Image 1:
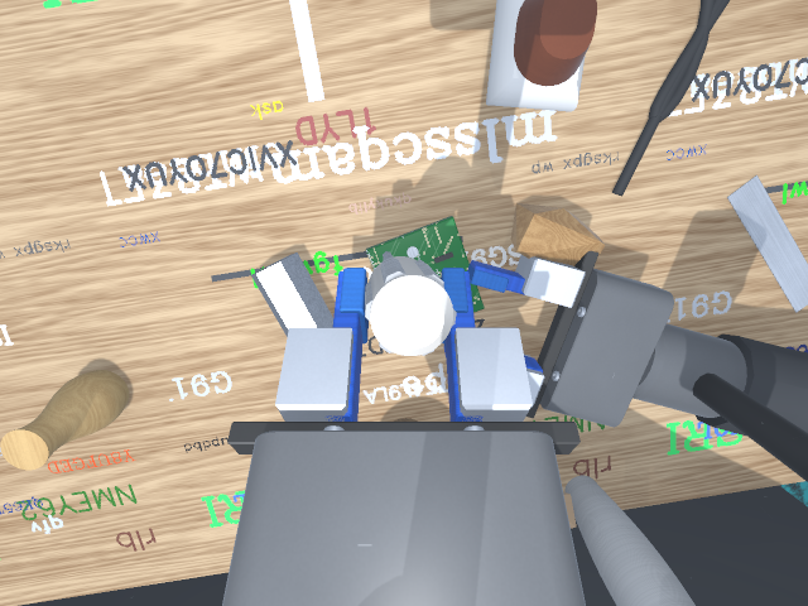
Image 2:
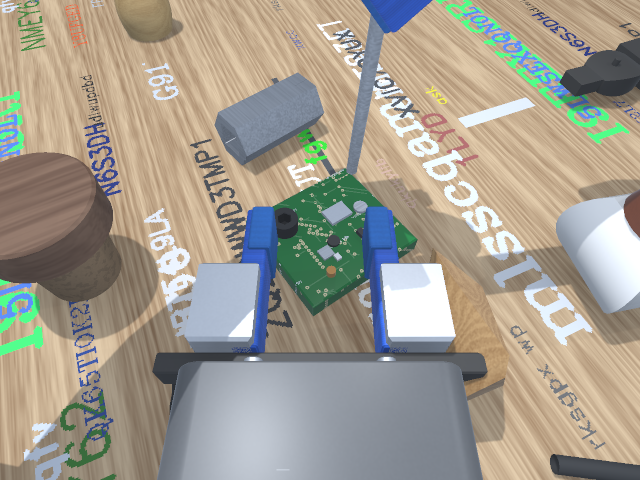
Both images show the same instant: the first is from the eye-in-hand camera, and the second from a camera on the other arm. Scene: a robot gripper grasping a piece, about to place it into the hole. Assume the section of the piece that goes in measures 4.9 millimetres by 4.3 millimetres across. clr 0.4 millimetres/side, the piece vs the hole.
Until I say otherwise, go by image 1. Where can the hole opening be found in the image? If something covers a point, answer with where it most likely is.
[417, 317]
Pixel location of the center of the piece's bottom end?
[387, 255]
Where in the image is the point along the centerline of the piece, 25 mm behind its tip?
[390, 263]
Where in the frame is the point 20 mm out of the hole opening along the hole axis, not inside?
[420, 328]
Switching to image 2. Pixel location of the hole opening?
[284, 218]
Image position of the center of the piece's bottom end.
[351, 171]
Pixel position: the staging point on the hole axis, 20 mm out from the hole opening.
[281, 186]
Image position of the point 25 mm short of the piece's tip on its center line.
[358, 129]
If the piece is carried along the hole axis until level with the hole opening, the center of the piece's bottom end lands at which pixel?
[350, 174]
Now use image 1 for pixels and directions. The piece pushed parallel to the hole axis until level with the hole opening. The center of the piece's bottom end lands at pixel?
[387, 255]
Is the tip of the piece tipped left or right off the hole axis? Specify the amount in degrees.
3° left
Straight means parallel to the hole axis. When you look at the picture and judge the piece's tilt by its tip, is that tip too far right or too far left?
The tip is too far left.
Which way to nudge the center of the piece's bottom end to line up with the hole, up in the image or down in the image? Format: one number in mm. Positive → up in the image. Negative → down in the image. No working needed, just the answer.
-33.8
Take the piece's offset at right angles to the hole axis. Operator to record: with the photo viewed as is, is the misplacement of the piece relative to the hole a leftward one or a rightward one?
Leftward
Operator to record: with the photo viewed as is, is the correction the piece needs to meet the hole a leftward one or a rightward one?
Rightward
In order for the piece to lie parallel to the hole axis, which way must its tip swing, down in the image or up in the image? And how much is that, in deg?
1° up
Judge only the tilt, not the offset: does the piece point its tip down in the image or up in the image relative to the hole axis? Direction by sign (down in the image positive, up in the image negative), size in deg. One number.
+1
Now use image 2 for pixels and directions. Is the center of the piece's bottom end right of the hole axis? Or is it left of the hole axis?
Right
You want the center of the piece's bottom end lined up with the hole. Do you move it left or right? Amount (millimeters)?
27.7 mm left
